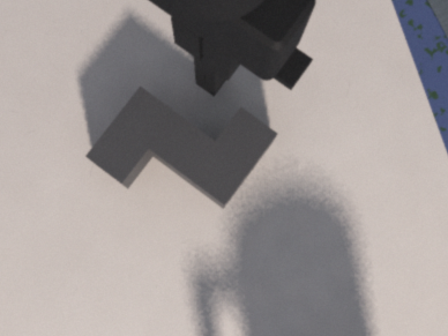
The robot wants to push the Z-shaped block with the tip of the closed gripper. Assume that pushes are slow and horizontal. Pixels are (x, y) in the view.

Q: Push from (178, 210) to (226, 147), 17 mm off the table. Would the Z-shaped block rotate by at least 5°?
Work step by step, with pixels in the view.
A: In the view, it goes mostly up.
The center of mass is at (182, 149).
The push's line passes right of the center of mass.
Pushing up, right of the center of mass, turns it counterclockwise.
Answer: Yes
